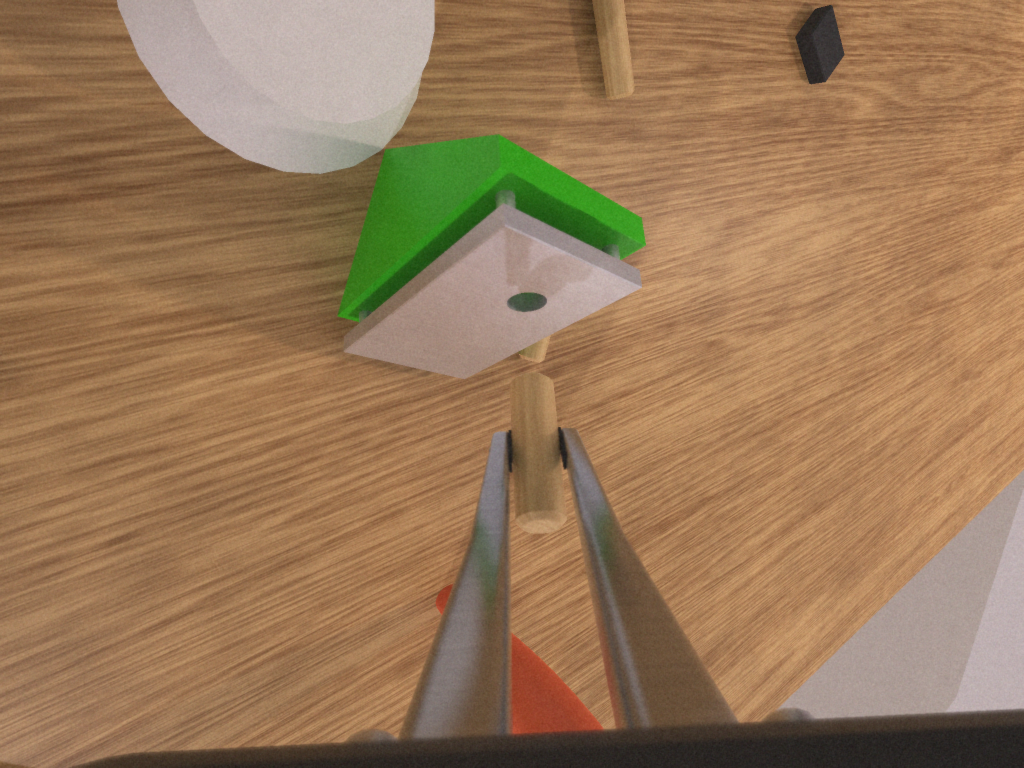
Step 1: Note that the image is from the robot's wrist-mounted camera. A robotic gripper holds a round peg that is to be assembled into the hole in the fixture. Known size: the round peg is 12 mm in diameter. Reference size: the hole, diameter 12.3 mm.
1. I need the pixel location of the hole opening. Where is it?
[526, 302]

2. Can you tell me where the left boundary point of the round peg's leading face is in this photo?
[514, 382]

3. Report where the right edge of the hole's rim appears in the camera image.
[547, 301]

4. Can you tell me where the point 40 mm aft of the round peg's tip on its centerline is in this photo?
[541, 522]

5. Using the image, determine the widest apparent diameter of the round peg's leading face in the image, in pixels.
33 px

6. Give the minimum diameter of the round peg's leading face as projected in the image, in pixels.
19 px

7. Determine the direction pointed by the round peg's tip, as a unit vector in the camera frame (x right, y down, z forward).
[-0.04, -0.82, 0.57]

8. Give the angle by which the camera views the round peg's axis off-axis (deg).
55°

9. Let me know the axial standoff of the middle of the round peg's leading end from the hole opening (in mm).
28.2 mm

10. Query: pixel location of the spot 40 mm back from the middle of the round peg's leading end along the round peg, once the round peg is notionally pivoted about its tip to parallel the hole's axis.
[541, 532]

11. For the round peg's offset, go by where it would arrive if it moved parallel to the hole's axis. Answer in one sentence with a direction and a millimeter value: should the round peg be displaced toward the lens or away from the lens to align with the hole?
It should be displaced 7.2 mm away from the lens.

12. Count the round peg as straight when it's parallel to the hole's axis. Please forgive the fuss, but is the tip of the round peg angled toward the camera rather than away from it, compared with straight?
No

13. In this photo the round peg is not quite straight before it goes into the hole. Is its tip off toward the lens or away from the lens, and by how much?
Away from the lens, 15°
